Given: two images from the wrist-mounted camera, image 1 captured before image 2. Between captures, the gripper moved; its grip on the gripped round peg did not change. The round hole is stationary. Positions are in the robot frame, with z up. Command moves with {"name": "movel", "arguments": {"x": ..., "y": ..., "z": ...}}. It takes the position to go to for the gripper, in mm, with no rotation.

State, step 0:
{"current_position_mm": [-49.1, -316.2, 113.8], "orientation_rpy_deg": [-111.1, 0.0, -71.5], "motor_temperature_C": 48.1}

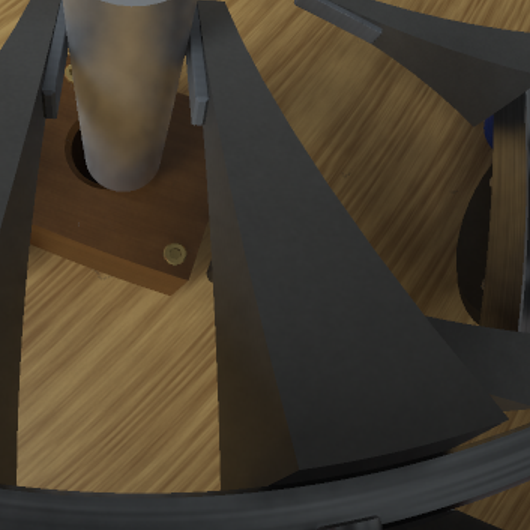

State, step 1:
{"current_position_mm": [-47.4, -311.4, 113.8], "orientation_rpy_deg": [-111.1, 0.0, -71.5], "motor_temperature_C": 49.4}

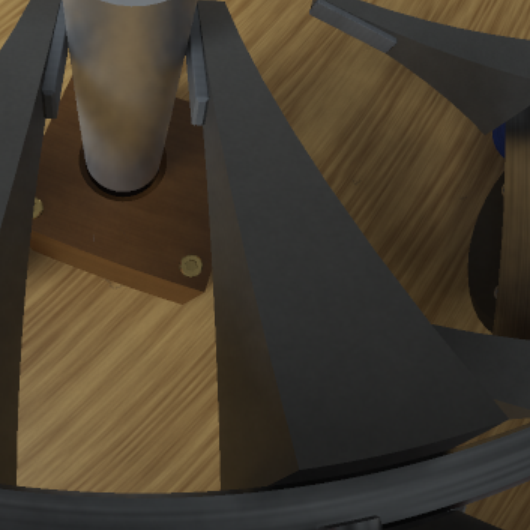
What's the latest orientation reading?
[-111.1, 0.0, -71.5]
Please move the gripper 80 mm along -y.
{"name": "movel", "arguments": {"x": -47.4, "y": -391.4, "z": 113.8}}
